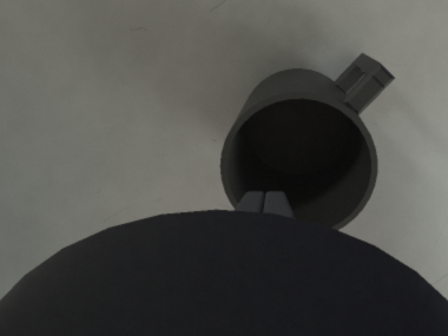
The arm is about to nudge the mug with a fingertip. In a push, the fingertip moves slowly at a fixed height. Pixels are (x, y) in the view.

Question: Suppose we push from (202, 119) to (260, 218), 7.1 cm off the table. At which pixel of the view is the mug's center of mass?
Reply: (304, 133)

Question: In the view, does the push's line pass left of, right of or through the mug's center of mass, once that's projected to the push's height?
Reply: Left of it

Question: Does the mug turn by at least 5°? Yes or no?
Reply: Yes
